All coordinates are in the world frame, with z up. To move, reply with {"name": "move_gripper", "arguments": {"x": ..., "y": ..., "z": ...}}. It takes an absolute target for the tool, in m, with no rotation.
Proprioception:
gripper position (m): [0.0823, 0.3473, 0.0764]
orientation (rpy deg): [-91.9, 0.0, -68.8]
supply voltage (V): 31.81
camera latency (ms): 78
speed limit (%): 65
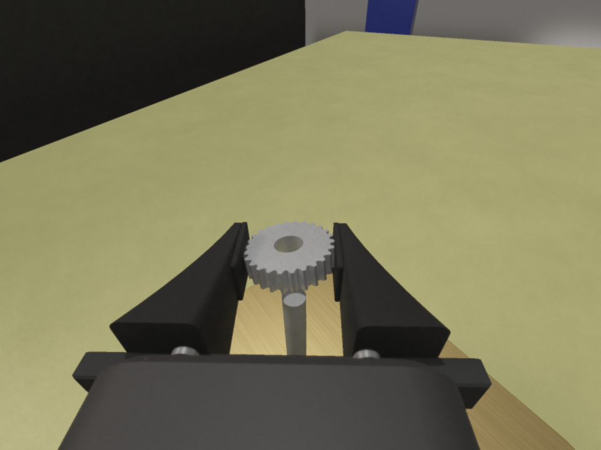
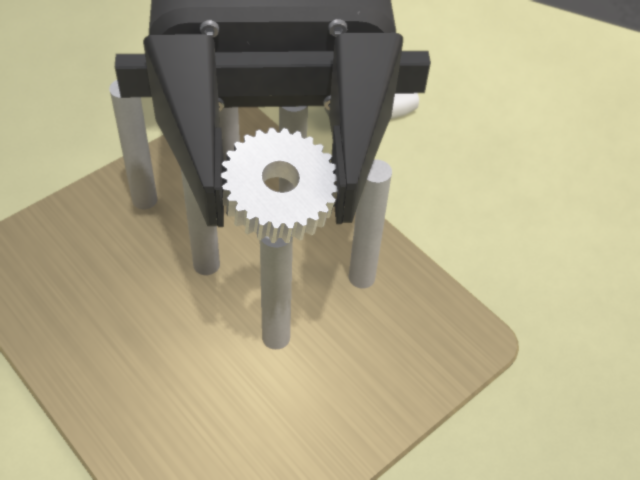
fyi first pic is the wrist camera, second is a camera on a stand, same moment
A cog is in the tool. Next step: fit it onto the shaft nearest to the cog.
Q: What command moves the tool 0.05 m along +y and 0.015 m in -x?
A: {"name": "move_gripper", "arguments": {"x": 0.0673, "y": 0.3973, "z": 0.0764}}
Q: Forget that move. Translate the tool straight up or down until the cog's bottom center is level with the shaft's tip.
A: {"name": "move_gripper", "arguments": {"x": 0.0823, "y": 0.3473, "z": 0.0589}}
